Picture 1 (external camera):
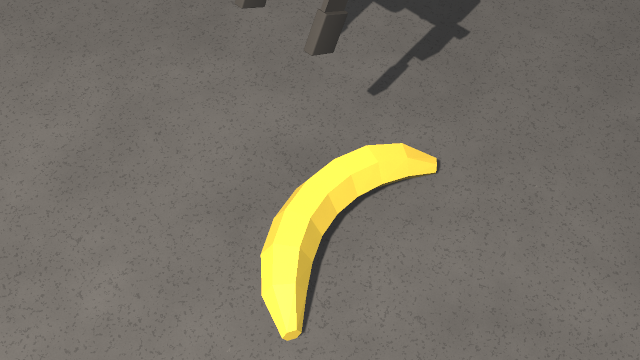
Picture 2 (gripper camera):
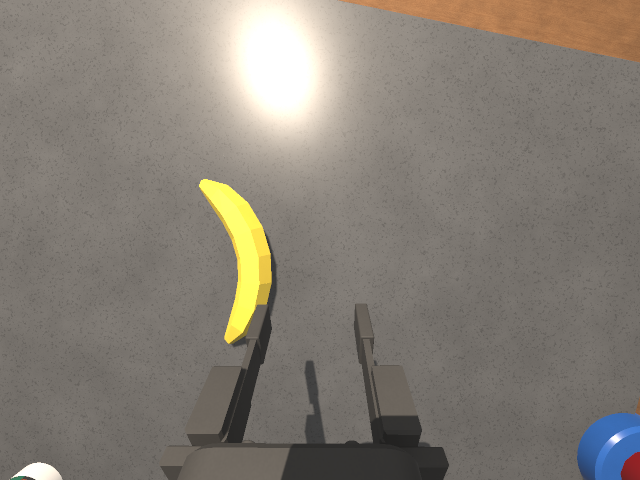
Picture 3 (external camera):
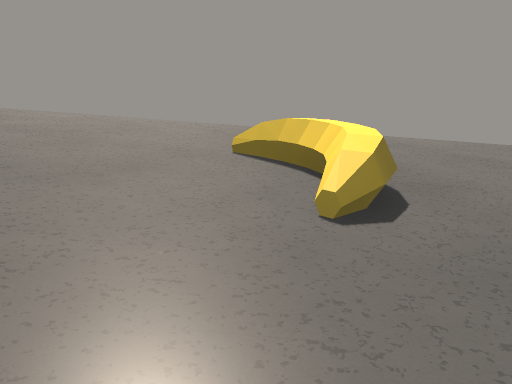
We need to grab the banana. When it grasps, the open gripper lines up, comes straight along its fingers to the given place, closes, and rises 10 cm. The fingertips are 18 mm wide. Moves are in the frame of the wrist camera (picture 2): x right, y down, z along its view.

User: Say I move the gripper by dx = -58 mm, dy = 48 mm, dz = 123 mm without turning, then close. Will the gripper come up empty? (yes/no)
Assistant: yes

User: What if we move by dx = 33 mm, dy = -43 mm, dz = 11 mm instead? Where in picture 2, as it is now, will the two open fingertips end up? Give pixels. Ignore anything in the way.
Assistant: (321, 248) and (400, 247)

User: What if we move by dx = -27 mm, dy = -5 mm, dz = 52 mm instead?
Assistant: (249, 291) and (312, 291)
